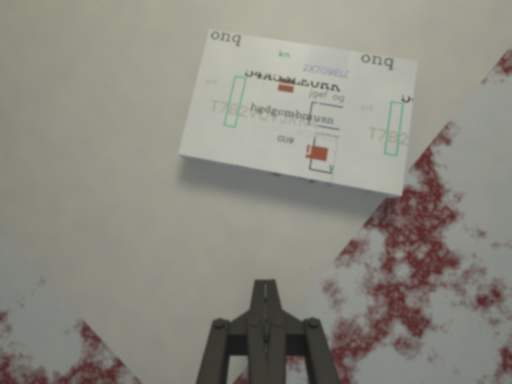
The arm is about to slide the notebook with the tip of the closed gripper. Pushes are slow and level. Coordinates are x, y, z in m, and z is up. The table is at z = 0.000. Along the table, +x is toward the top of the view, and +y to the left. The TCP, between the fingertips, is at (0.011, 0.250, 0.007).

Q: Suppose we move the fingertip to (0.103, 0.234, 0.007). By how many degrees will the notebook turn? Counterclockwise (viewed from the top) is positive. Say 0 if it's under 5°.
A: 0
